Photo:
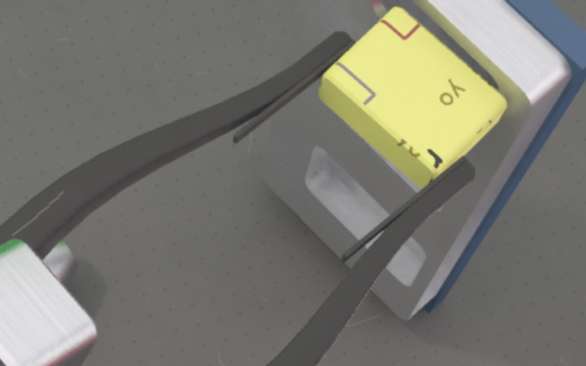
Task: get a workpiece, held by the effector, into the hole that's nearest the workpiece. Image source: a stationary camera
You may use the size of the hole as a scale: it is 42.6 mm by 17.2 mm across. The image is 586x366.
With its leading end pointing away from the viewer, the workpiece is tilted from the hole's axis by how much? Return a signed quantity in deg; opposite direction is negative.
+1

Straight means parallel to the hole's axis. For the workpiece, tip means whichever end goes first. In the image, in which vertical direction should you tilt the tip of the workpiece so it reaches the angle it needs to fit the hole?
Down

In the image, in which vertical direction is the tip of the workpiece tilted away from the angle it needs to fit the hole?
Up

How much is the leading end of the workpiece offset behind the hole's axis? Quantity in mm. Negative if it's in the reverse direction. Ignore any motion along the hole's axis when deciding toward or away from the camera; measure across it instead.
-2

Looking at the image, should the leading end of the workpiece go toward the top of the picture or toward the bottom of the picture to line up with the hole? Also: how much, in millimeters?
up, 6 mm

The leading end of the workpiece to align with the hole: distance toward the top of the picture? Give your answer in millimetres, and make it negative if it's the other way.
+6
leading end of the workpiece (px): [447, 63]
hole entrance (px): [433, 45]
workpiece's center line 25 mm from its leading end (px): [386, 123]
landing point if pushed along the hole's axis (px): [451, 60]
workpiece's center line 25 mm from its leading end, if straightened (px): [382, 119]
